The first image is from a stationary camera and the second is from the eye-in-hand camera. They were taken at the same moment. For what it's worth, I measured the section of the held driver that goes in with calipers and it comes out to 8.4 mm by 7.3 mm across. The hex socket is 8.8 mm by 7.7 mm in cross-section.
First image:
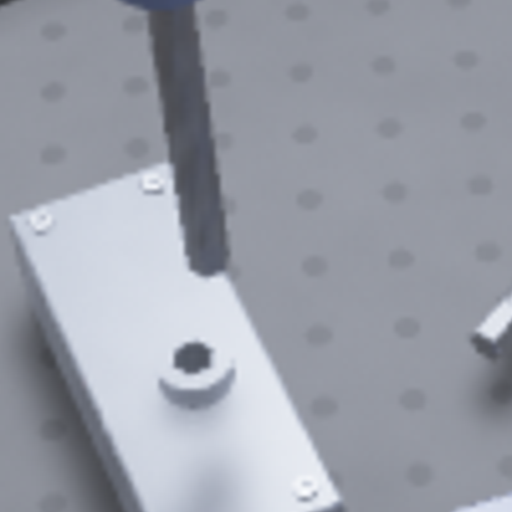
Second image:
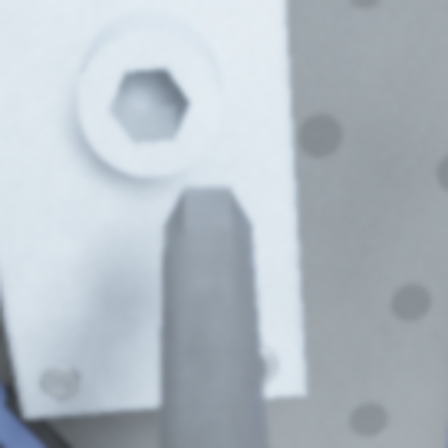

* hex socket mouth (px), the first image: (193, 357)
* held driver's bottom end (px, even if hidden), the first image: (209, 263)
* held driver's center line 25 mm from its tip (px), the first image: (196, 178)
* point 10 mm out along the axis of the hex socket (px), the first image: (188, 327)
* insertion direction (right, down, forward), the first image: [0.03, 0.61, 0.79]
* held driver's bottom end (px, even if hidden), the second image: (207, 222)
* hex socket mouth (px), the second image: (149, 106)
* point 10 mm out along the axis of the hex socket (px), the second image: (148, 144)
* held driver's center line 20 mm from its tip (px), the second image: (210, 325)
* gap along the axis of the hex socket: 27.5 mm
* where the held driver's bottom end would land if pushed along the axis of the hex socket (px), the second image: (204, 109)
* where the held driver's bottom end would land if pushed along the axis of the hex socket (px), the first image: (222, 351)

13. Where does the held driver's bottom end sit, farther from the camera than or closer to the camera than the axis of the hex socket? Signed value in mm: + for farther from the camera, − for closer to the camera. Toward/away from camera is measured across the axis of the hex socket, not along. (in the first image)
0.6

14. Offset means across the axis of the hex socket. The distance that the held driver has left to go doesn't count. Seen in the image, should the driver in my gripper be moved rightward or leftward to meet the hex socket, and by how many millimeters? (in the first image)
Leftward, 5.8 mm

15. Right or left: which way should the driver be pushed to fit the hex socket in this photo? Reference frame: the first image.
It should be pushed to the left.

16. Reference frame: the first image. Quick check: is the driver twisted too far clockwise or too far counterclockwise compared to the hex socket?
clockwise

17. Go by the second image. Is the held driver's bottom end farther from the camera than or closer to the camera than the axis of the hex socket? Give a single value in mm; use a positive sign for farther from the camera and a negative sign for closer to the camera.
0.2

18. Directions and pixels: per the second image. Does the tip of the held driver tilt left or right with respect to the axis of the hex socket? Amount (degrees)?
0 degrees

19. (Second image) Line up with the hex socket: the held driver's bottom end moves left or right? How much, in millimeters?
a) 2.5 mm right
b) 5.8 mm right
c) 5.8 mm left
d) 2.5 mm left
c
